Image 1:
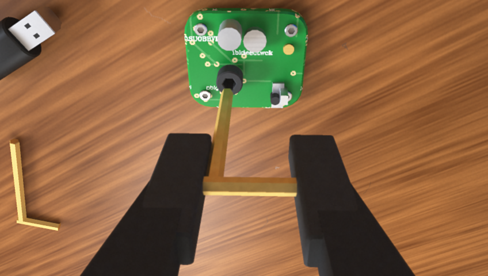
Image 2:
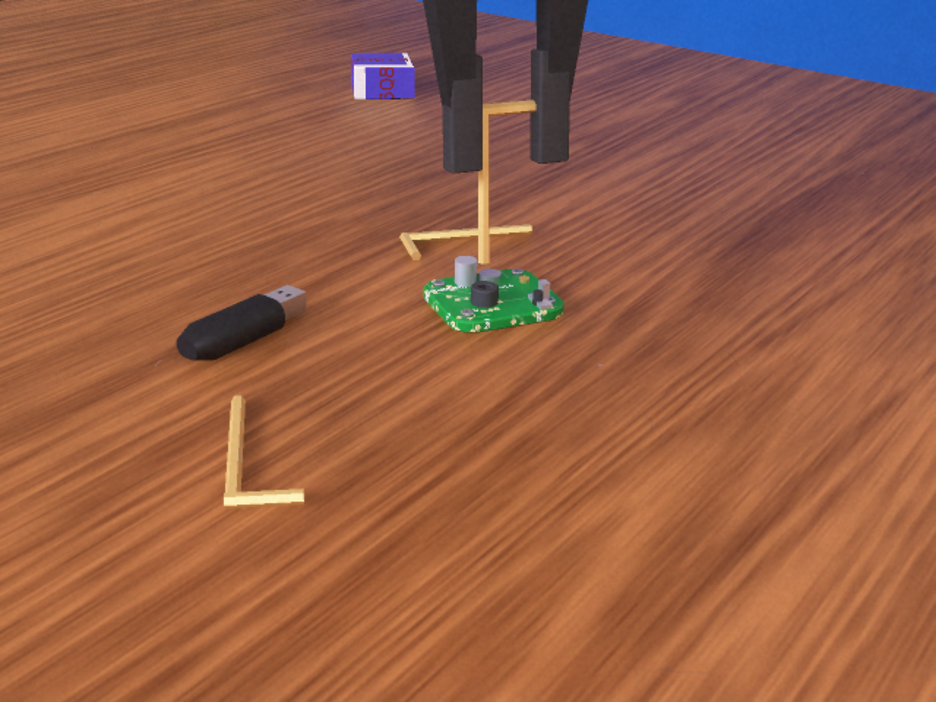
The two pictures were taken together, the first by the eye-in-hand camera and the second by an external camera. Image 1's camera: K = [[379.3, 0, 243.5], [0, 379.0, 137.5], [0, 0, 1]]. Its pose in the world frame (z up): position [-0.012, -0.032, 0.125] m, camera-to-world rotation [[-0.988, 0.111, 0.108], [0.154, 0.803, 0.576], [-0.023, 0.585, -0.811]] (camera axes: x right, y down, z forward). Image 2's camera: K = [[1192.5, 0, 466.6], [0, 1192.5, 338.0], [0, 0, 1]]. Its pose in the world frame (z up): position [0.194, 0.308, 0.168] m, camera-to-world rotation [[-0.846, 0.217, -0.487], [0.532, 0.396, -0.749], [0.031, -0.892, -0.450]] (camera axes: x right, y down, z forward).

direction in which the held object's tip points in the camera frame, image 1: [0.02, -0.50, 0.87]
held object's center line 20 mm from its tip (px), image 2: [483, 200]
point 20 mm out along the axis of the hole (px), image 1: [225, 117]
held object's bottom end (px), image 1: [227, 93]
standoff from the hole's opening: 7.6 mm
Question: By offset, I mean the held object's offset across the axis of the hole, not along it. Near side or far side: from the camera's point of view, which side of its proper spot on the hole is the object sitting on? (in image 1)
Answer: Near side
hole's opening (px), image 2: [484, 286]
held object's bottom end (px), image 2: [484, 262]
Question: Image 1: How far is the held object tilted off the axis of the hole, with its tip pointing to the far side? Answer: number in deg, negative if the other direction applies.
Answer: 6
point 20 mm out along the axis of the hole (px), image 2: [487, 226]
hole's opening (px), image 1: [229, 84]
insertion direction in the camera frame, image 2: [-0.03, 0.89, 0.45]
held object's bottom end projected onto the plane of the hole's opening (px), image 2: [483, 285]
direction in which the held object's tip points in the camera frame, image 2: [0.01, 0.93, 0.36]
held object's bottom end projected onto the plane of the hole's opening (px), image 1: [228, 81]
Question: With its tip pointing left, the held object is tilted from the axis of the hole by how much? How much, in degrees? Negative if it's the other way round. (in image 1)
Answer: -1
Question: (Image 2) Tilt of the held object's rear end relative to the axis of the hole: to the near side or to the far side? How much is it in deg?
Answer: 6 degrees to the far side
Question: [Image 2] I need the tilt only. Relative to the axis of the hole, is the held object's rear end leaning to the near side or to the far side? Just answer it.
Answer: far side
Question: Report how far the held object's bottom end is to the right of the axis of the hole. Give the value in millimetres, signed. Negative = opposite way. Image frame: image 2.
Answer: -0.6
